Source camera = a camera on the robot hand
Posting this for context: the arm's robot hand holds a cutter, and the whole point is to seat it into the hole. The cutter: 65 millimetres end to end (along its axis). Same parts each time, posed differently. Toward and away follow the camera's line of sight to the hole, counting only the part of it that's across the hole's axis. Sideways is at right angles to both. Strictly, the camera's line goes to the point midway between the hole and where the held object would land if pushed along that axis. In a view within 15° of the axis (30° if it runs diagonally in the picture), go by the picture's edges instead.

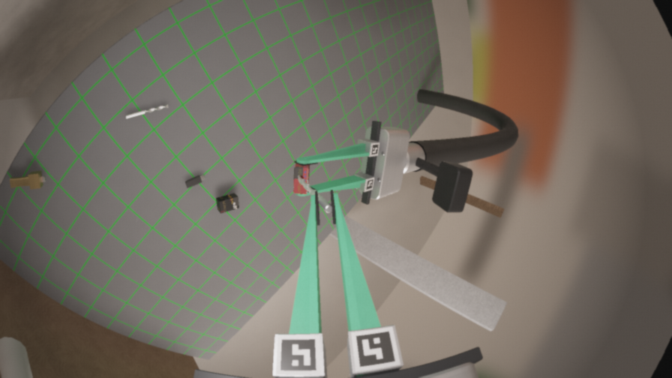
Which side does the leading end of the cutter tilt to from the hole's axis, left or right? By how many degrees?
Left, 20 degrees
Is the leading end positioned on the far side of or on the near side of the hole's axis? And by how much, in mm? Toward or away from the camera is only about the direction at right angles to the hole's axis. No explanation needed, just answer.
Near side, 3.1 mm
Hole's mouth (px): (300, 178)

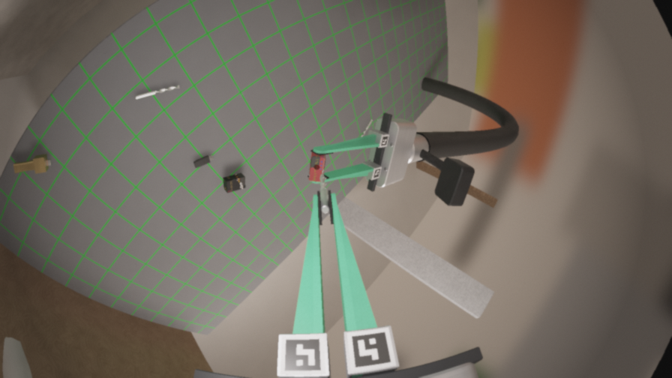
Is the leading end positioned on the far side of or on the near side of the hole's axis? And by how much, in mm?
Far side, 0.7 mm
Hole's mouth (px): (316, 167)

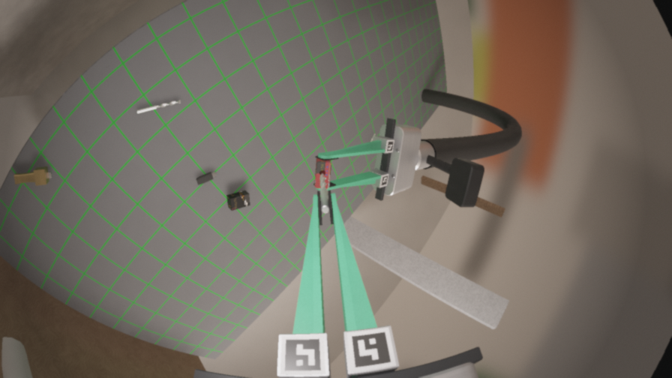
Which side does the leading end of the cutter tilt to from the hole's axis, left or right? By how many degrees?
0 degrees
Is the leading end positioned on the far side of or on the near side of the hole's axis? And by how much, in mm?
0.0 mm
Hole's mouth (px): (322, 172)

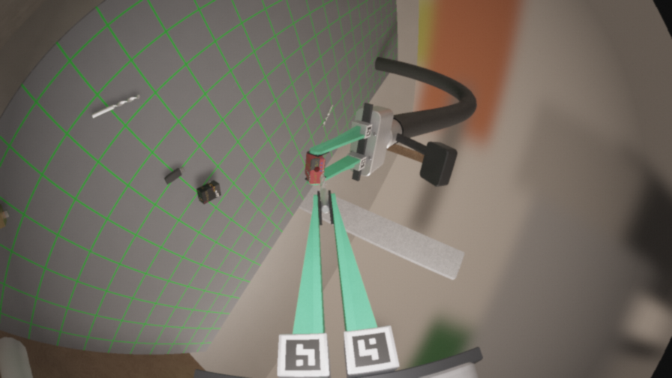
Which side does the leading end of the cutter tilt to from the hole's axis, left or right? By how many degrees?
Right, 8 degrees
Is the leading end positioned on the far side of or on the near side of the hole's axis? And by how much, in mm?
Far side, 2.0 mm
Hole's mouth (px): (316, 169)

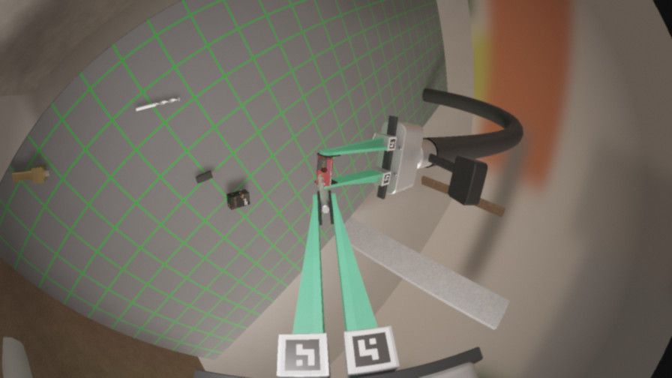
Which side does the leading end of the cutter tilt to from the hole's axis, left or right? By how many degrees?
Left, 2 degrees
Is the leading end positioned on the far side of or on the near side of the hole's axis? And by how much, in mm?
Far side, 3.8 mm
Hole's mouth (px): (324, 170)

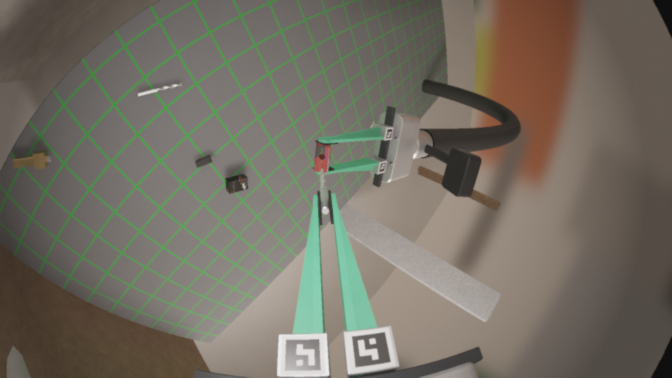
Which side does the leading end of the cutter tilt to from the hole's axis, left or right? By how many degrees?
0 degrees
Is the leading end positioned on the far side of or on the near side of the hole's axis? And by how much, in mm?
Far side, 7.6 mm
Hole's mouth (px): (322, 156)

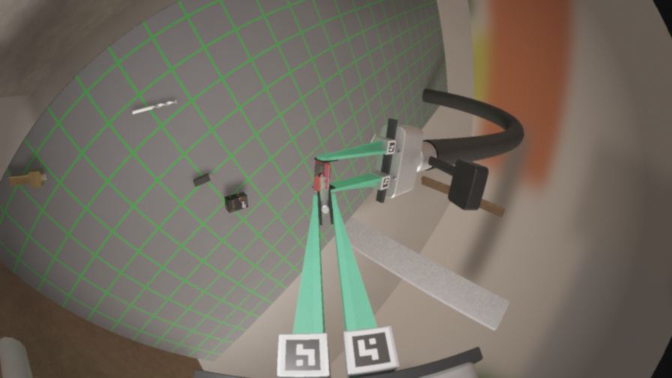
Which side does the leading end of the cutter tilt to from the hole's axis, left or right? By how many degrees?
0 degrees
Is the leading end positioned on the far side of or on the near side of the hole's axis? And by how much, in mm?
Far side, 0.6 mm
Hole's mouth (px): (321, 175)
